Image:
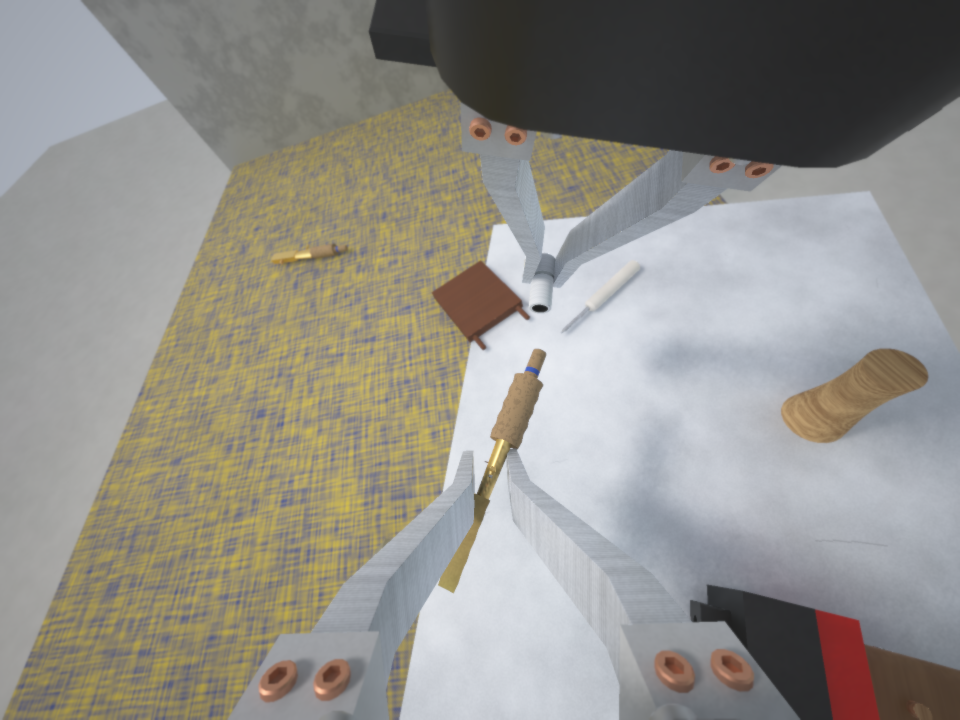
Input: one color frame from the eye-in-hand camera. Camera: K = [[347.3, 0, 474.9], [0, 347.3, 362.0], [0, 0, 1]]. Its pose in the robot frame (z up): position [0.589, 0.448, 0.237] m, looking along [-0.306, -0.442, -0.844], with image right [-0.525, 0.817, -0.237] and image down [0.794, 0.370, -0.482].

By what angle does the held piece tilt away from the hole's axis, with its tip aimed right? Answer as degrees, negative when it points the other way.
14.9

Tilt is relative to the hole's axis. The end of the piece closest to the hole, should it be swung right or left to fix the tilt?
It should be swung left.

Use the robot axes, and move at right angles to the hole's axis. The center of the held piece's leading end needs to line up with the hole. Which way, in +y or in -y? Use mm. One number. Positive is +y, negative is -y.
-1

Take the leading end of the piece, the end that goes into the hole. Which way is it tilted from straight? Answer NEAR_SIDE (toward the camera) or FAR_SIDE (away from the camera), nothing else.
FAR_SIDE

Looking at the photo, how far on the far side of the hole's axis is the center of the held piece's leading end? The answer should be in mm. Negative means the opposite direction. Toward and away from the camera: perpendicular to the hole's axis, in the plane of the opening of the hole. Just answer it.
1

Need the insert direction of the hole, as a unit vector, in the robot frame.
[-0.92, -0.37, 0.14]

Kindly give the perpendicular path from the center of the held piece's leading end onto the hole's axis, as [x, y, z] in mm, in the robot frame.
[0.8, -1.5, 1.2]

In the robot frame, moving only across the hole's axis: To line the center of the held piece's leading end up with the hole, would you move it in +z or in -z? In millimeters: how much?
+z, 1 mm

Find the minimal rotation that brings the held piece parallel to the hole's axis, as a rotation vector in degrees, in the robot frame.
[0, 6, 14]

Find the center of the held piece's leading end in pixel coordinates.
(540, 351)

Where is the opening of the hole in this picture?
(539, 308)

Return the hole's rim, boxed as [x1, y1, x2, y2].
[532, 304, 547, 312]

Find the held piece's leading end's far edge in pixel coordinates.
(539, 354)

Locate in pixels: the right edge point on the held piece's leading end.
(546, 354)

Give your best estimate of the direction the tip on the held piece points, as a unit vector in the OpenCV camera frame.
[0.40, -0.86, 0.32]

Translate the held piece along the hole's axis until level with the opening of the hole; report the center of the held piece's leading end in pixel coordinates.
(543, 309)
